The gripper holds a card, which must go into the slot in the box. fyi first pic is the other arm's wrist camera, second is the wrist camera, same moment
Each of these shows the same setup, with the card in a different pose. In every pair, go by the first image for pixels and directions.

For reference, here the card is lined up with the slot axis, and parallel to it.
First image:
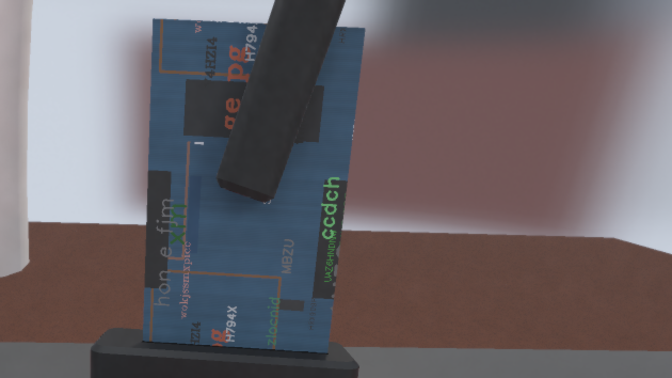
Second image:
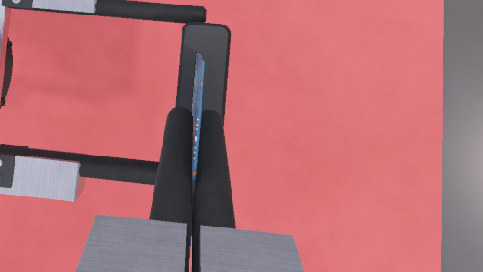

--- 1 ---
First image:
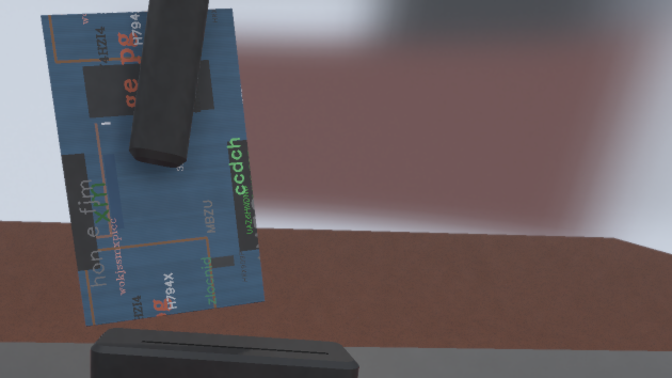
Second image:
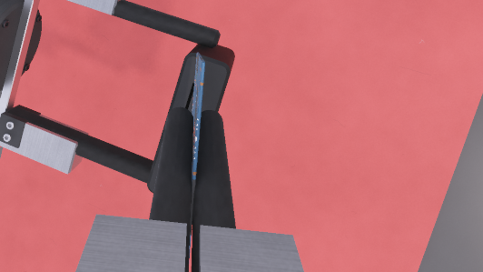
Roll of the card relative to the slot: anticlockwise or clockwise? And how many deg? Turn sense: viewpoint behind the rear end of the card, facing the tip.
Anticlockwise, 13°

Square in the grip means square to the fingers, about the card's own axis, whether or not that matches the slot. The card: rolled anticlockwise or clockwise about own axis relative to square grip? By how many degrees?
0°

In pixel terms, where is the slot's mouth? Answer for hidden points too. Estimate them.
(234, 347)

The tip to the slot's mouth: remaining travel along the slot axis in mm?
8.2 mm
